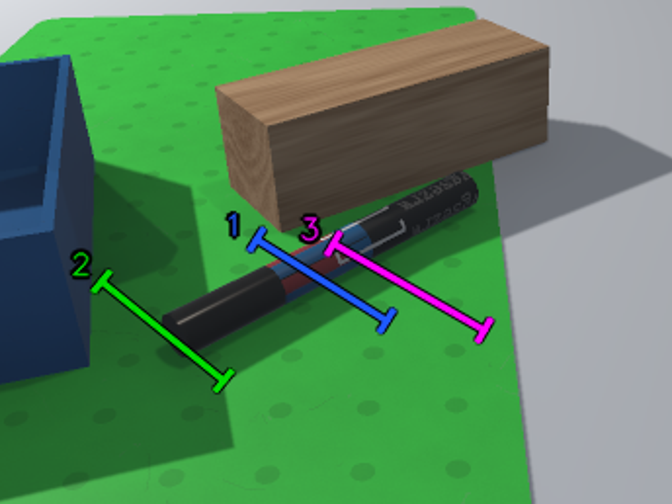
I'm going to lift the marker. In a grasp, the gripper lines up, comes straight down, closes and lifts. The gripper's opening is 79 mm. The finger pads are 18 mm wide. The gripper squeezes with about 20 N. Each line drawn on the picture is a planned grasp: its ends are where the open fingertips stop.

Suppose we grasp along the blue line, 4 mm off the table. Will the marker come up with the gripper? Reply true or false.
true
